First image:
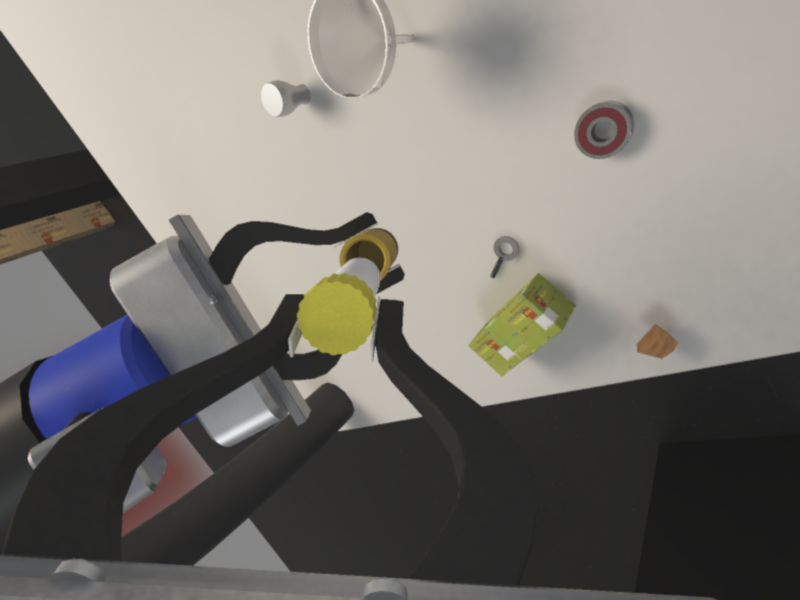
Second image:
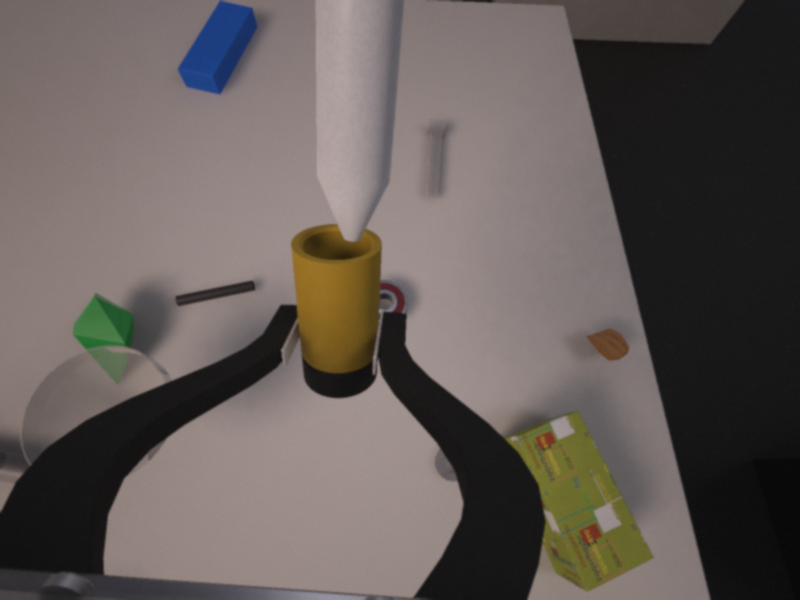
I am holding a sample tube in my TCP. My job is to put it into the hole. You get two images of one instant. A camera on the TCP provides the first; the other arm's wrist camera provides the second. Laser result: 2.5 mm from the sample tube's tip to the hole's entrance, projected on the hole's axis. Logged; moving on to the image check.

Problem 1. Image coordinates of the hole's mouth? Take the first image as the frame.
(364, 260)
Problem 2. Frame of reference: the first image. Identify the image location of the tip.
(363, 271)
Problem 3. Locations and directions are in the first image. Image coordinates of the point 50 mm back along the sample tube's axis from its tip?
(347, 298)
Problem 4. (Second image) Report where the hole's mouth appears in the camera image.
(337, 242)
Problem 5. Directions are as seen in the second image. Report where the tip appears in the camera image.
(352, 238)
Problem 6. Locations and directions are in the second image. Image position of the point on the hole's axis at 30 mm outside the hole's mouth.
(333, 111)
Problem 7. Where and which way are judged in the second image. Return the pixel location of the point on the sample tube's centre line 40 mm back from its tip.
(358, 43)
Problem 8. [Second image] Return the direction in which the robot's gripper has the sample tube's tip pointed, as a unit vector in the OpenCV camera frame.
[-0.09, 0.86, 0.51]
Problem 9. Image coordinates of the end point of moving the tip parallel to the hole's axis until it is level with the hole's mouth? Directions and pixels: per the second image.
(352, 247)
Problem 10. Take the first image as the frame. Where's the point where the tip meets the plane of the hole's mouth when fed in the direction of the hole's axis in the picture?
(364, 270)
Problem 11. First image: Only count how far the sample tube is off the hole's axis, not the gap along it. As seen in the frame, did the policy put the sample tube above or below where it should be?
Below
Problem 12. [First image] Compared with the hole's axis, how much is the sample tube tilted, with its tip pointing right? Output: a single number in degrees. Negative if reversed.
-3
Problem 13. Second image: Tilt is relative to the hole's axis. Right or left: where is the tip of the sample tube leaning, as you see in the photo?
left
